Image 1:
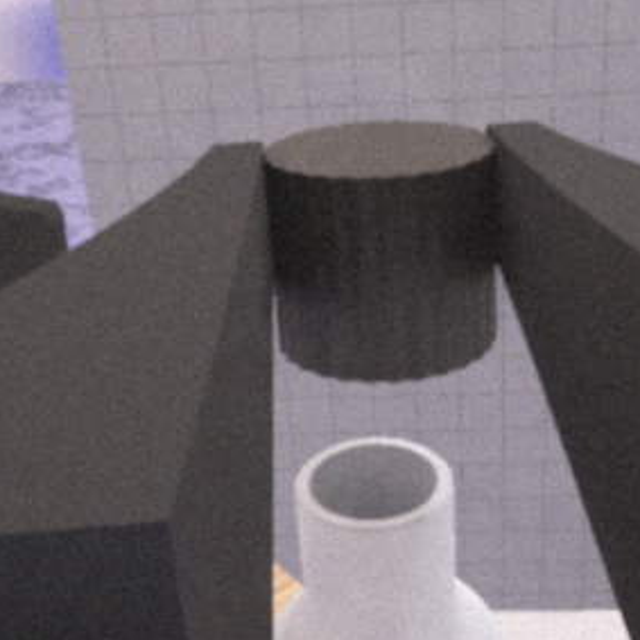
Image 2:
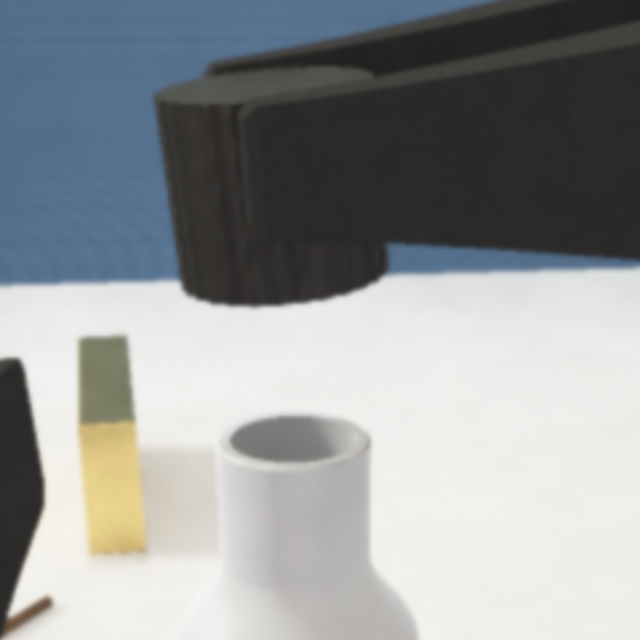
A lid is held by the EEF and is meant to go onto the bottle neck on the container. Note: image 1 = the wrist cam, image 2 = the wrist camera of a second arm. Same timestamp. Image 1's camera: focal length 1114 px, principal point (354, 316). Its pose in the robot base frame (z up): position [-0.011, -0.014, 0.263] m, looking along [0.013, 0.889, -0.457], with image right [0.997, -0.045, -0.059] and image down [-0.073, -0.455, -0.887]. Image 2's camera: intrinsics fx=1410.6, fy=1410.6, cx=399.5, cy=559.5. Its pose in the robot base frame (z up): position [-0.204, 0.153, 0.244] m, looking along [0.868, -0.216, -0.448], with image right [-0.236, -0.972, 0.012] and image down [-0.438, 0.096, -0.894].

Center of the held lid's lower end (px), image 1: (387, 335)
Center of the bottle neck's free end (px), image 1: (373, 480)
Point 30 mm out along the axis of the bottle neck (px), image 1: (361, 298)
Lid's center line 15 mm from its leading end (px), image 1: (382, 232)
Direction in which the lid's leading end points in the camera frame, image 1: [0.05, 0.92, 0.38]
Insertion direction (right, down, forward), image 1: [0.06, 0.89, 0.46]
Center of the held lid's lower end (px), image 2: (285, 276)
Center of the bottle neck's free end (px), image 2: (293, 438)
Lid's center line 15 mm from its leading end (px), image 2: (273, 171)
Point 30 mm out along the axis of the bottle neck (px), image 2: (288, 239)
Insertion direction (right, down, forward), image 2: [-0.01, 0.89, 0.45]
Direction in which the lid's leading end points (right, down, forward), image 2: [0.07, 0.89, 0.45]
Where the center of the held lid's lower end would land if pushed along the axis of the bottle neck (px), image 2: (289, 430)
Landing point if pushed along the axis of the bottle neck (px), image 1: (394, 478)
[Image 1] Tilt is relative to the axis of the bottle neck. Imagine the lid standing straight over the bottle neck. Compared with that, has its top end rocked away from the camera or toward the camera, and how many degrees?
Away from the camera, 5 degrees.
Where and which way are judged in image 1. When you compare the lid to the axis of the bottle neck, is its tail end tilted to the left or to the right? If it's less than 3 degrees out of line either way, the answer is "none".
none
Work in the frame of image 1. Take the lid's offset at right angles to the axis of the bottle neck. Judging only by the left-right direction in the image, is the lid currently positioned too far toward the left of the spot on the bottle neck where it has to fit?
No
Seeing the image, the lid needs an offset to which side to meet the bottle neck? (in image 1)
The left
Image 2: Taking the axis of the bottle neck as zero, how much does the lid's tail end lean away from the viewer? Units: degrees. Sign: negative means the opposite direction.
0
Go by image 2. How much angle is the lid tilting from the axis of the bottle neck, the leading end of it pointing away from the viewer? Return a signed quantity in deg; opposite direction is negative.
0
